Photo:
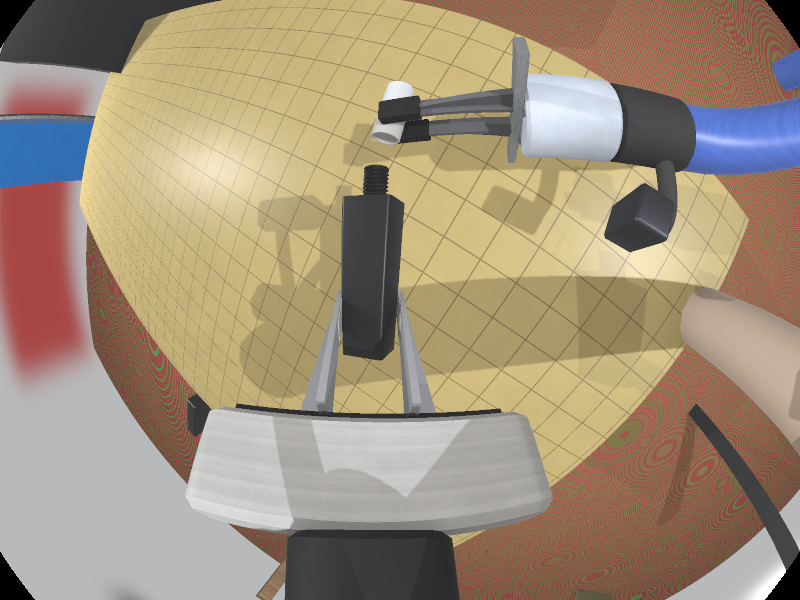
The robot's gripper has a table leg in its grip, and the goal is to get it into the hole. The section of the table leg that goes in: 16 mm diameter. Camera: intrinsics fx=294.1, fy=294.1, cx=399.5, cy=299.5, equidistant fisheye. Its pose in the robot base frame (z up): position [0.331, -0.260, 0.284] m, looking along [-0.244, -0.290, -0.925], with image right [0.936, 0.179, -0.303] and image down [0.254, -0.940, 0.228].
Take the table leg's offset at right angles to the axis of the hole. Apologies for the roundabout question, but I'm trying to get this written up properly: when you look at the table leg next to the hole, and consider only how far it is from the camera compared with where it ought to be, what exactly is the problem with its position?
It's too close to the camera
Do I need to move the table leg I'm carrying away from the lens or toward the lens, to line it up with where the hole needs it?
I need to move it away from the lens.
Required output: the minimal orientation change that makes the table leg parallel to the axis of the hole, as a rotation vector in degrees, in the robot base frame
[-6, -2, -10]
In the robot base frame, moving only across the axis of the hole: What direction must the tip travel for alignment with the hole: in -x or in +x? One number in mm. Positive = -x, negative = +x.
2.3
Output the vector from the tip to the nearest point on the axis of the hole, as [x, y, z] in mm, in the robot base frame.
[-2.3, -1.0, -4.9]
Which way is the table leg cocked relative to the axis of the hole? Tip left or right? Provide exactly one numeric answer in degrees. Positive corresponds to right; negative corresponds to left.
-11
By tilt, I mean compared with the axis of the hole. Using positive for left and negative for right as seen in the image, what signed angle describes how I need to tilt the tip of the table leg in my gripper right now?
-11°
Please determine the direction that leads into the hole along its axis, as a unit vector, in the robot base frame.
[0.00, 0.98, -0.21]
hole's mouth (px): (385, 138)
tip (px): (376, 168)
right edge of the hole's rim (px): (397, 141)
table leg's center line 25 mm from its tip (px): (374, 206)
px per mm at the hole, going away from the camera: 0.6
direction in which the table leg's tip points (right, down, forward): [0.05, -0.99, -0.15]
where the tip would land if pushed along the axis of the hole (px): (386, 135)
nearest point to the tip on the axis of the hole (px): (375, 170)
